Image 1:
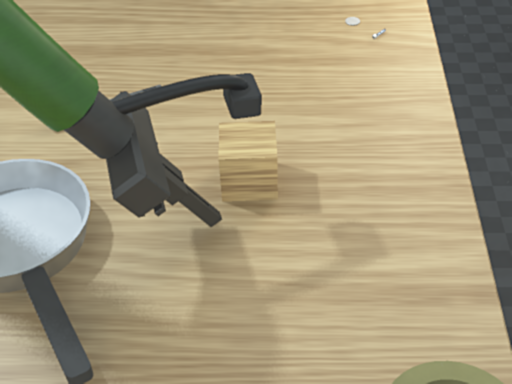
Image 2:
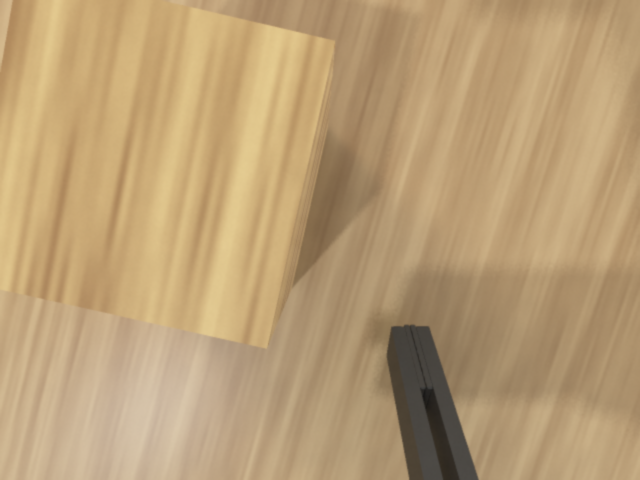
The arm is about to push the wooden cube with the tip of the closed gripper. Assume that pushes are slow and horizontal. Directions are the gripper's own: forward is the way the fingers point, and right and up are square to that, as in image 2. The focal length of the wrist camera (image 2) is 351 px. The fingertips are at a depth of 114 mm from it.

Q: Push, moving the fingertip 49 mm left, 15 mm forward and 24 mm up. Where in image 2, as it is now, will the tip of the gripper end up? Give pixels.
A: (253, 253)

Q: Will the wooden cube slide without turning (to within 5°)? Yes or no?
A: No
